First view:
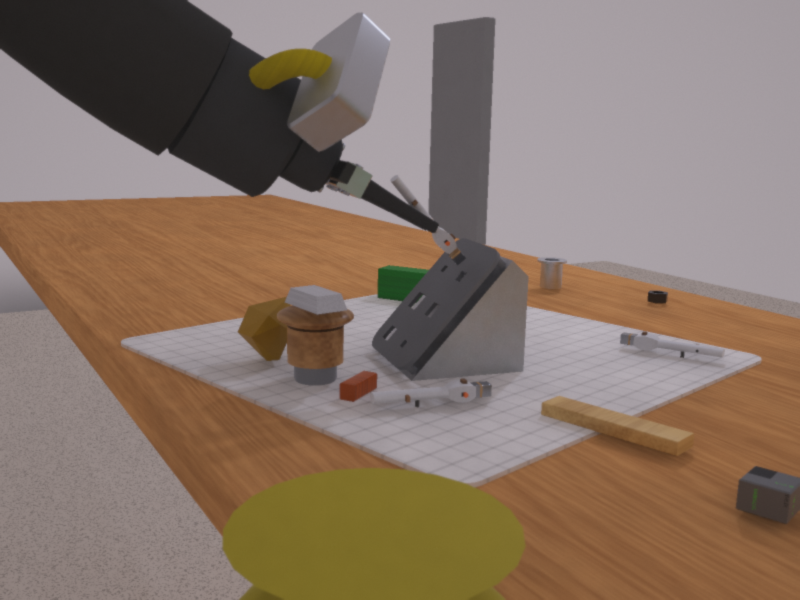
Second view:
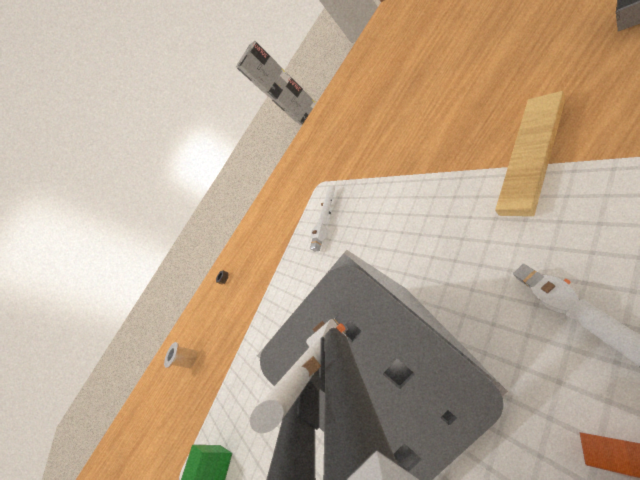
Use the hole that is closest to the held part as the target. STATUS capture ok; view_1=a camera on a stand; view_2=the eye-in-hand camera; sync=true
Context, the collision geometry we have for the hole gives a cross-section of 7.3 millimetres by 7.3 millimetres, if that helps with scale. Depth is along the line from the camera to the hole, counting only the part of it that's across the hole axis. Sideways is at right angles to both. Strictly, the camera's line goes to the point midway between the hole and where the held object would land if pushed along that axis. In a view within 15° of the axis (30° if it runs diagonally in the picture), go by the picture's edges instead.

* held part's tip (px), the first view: [460, 260]
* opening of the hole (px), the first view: [460, 276]
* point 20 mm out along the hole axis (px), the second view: [346, 351]
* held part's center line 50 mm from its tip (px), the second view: [297, 377]
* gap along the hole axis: 7.3 mm
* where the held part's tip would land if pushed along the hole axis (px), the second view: [339, 321]

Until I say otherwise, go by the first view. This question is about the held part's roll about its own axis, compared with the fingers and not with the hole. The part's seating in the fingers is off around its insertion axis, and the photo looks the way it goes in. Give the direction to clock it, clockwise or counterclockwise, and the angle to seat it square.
counterclockwise, 8°

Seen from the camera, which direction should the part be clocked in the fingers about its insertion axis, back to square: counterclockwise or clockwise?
counterclockwise
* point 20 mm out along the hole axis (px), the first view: [439, 256]
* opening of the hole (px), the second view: [350, 332]

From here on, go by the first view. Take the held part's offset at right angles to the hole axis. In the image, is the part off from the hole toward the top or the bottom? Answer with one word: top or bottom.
top
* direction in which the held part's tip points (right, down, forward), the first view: [0.61, 0.71, 0.37]

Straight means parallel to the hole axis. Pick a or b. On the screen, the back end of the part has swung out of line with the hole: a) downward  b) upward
b
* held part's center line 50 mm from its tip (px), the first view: [412, 201]
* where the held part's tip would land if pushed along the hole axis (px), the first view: [467, 267]

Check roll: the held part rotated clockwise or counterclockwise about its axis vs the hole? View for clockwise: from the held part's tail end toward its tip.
clockwise

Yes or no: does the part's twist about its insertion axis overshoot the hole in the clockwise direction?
Yes
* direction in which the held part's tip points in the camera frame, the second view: [0.27, 0.01, 0.96]
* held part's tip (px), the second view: [337, 326]

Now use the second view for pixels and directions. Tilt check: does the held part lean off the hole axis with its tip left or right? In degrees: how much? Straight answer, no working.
right, 7°

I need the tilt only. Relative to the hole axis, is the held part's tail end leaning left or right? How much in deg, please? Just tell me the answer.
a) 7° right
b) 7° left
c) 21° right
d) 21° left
b
